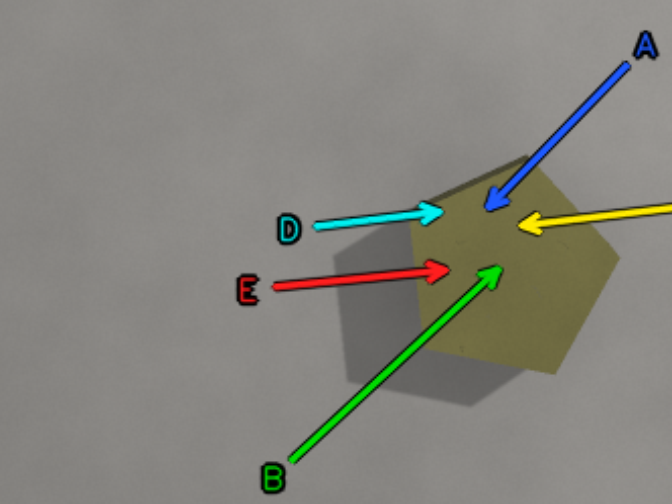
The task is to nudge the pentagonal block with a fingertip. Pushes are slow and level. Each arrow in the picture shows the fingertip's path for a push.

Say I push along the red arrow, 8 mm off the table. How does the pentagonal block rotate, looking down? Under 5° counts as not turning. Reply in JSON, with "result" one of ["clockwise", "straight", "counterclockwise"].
{"result": "straight"}
